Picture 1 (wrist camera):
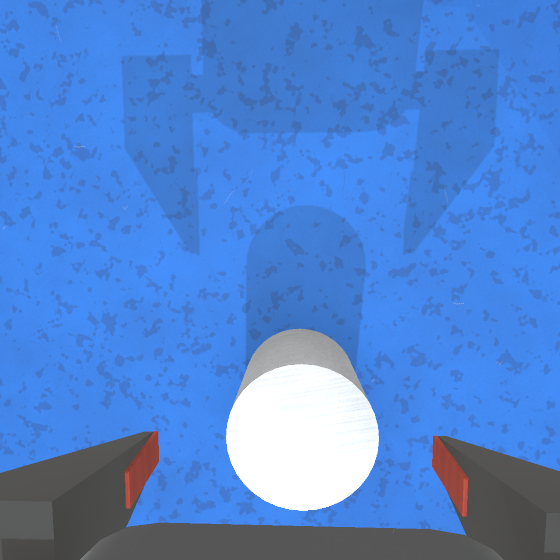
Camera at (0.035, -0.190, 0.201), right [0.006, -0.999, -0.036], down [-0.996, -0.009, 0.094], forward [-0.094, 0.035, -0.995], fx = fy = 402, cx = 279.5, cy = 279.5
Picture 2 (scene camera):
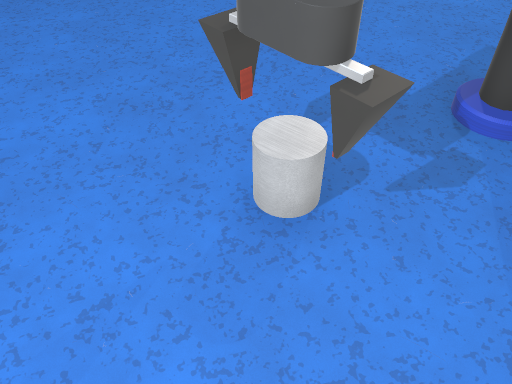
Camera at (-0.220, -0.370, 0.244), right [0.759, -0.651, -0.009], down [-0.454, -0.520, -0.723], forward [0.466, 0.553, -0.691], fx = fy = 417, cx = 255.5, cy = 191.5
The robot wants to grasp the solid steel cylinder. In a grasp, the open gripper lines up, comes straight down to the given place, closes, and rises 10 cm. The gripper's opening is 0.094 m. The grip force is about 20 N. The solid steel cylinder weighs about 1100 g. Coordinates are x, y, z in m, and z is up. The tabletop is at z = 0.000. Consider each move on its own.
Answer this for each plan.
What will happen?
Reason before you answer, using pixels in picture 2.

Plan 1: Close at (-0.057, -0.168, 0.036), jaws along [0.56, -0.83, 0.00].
Open fingertips: (193, 147) and (306, 166)
Their height above the table: 0.036 m
Way in: a finger hits the solid steel cylinder at (309, 145).
Answer: A finger hits the solid steel cylinder on the way in.

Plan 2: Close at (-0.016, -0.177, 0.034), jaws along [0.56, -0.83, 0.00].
Open fingertips: (239, 134) and (350, 151)
Their height above the table: 0.034 m
Way in: clear.
The fingers overlap it by 0.026 m from their tips.
They meet a corner or a slope.
That's too steep for friction to hold.
Answer: It slips out of the fingers as they lift.

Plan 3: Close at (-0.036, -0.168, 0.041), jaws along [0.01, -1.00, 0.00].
Open fingertips: (231, 116) and (310, 168)
Their height above the table: 0.041 m
Way in: a finger hits the solid steel cylinder at (308, 153).
Answer: A finger hits the solid steel cylinder on the way in.
